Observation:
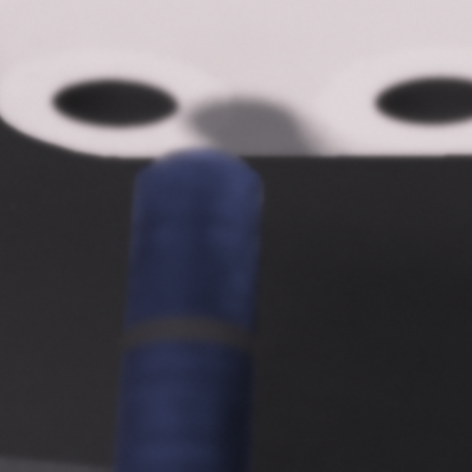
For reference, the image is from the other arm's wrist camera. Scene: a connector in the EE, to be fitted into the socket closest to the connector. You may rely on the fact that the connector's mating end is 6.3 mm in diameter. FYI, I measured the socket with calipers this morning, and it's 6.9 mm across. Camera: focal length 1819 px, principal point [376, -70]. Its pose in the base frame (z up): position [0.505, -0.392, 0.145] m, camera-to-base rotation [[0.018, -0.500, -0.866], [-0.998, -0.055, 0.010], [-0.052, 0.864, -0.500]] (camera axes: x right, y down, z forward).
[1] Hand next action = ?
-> Move the connector 5 mm to the left and 3 mm further from the camera. Then slide it straight in.
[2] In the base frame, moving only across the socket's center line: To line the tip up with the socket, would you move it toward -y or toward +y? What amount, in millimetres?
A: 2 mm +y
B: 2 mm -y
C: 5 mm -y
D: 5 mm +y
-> D
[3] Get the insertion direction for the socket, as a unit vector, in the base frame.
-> [0.01, 0.07, -1.00]
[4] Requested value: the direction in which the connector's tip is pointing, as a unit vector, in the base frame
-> [0.00, 0.05, -1.00]
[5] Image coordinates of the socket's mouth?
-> [115, 103]
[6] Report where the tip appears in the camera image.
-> [200, 165]
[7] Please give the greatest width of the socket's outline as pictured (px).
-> 130 px
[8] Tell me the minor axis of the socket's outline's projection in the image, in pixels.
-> 53 px
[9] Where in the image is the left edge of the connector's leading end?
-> [156, 162]
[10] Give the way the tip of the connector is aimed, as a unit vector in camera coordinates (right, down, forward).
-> [0.00, -0.86, 0.50]
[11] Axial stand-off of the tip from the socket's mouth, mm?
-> 5 mm
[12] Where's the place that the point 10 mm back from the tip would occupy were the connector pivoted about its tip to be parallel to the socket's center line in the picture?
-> [193, 360]
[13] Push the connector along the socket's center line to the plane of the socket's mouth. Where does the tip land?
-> [203, 82]
